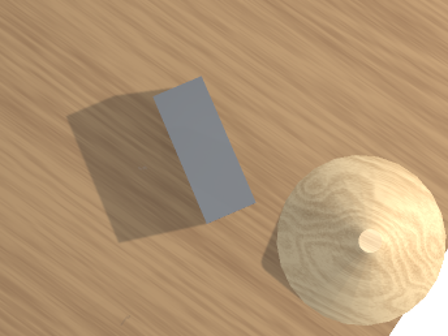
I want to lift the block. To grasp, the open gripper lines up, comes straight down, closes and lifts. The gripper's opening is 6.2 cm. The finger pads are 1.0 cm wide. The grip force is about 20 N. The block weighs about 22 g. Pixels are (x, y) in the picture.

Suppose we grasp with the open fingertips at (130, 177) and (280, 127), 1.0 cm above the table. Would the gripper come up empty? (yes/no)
no
